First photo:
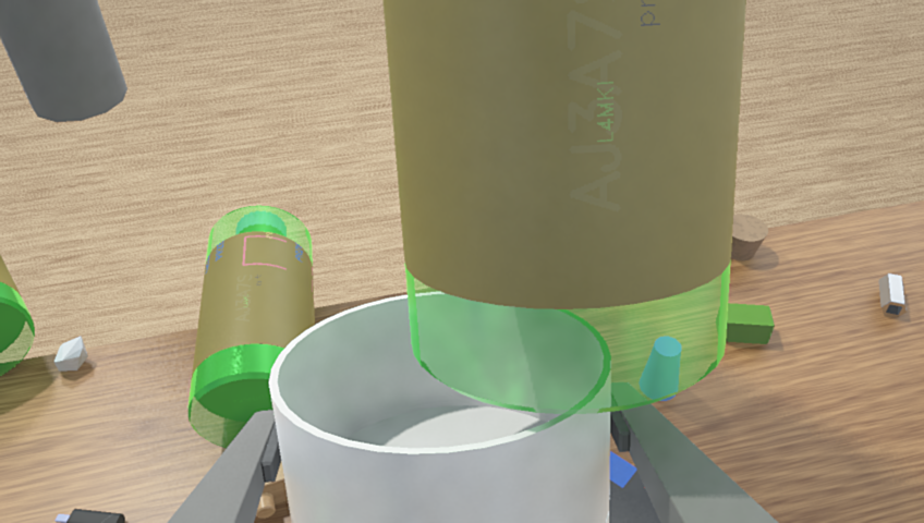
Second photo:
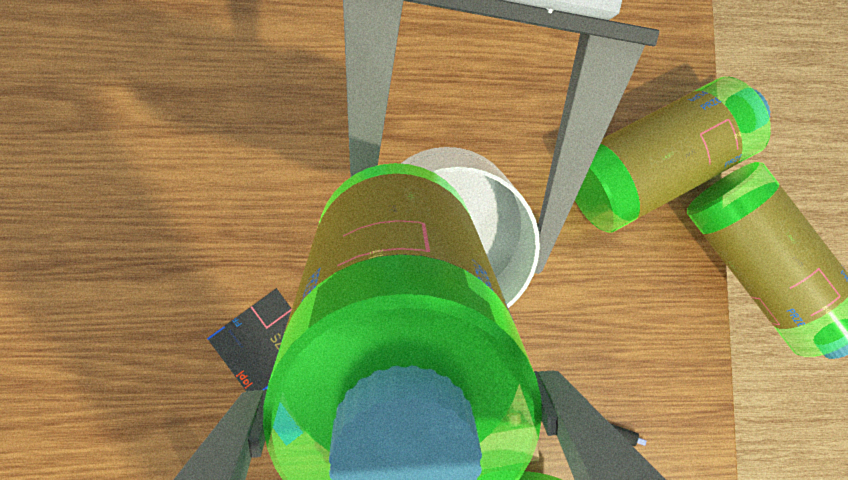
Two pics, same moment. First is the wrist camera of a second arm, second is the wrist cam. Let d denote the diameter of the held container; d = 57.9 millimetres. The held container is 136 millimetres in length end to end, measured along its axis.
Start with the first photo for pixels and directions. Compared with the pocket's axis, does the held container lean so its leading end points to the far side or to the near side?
Near side
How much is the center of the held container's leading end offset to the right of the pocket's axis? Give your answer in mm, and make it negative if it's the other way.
23.7
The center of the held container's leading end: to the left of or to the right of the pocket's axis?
Right
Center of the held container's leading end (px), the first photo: (564, 341)
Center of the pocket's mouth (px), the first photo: (440, 355)
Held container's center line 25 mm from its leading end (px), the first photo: (562, 214)
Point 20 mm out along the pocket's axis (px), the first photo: (433, 257)
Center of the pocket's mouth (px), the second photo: (456, 250)
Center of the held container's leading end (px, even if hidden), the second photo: (396, 237)
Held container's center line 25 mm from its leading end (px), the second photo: (397, 260)
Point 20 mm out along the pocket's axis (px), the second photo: (462, 267)
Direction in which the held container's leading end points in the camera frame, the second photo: [-0.06, -0.31, 0.95]
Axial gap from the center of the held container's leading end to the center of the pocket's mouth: 1.9 mm
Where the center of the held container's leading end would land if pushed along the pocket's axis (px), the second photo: (396, 236)
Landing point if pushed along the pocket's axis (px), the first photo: (564, 350)
